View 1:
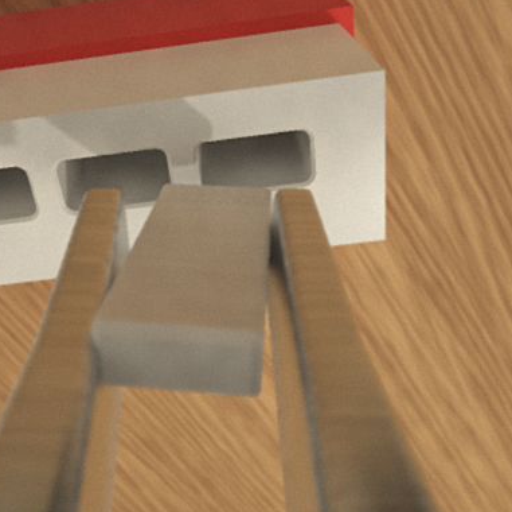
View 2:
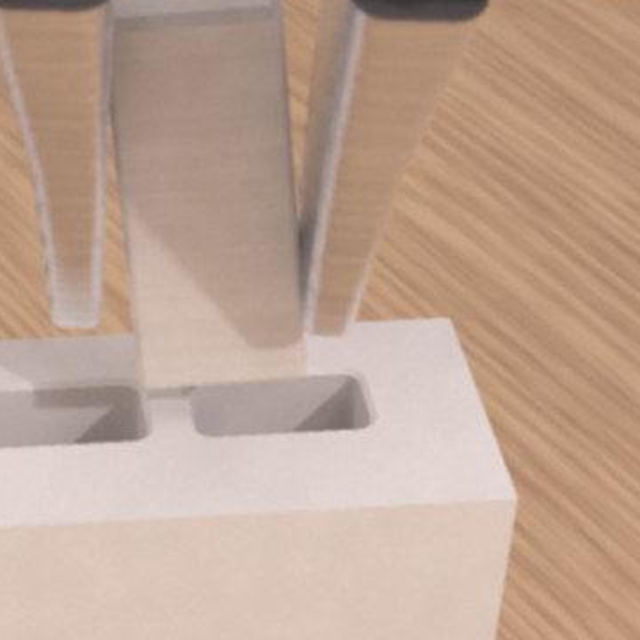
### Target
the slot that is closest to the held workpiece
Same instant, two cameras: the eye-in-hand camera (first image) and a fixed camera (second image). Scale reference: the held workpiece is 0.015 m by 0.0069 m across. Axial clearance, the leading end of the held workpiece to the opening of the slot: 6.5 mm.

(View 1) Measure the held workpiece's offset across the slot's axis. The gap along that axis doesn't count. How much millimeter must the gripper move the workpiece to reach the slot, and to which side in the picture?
6.0 mm to the right

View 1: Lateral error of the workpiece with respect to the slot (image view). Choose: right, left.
Left

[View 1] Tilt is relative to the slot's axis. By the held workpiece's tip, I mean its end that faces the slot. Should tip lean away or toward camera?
toward

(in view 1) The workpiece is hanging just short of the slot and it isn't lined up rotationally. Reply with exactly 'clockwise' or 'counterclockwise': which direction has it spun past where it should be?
clockwise

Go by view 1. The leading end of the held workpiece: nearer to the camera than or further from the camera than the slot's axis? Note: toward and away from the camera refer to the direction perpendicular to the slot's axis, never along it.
further

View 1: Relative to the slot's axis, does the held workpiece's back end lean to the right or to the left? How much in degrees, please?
7° left

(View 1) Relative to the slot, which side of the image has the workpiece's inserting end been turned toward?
Right
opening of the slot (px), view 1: (254, 164)
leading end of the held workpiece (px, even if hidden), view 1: (217, 207)
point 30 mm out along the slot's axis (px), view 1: (277, 276)
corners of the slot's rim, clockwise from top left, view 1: (194, 144), (310, 129), (313, 183), (202, 196)
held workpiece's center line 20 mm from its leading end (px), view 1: (199, 274)
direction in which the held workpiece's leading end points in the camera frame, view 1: [0.13, -0.39, 0.91]
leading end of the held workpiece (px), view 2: (223, 368)
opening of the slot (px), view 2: (278, 401)
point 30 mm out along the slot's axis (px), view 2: (302, 129)
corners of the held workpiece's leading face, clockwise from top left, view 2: (150, 358), (294, 348), (297, 379), (150, 389)
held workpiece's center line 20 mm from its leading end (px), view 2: (206, 175)
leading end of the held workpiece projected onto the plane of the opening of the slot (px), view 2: (219, 424)
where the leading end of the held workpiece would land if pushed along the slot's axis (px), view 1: (216, 187)

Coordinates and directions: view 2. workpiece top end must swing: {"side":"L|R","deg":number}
{"side":"R","deg":8}
